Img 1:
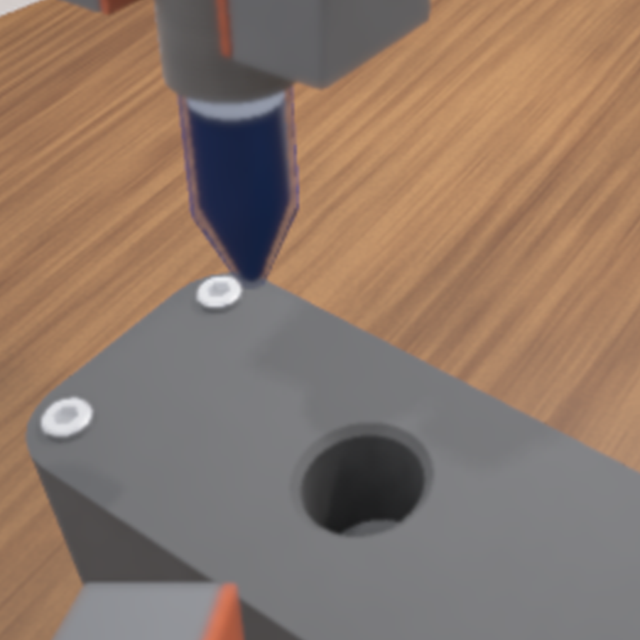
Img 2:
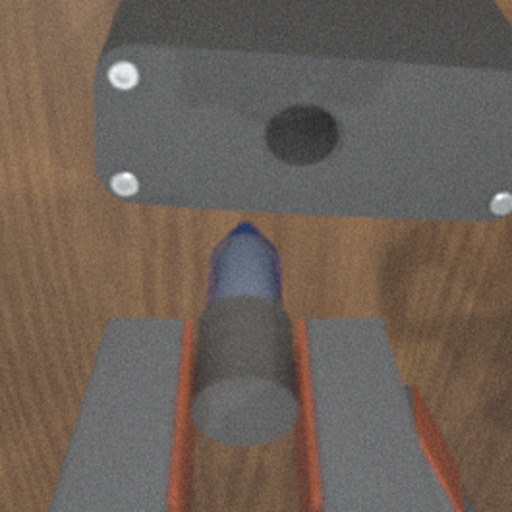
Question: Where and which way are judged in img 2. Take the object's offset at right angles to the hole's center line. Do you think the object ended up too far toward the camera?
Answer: Yes
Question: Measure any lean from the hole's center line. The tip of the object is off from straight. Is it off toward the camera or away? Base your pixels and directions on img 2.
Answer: away
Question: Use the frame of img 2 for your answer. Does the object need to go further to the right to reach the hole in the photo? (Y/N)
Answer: Y
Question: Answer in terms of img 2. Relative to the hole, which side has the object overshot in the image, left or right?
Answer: Left
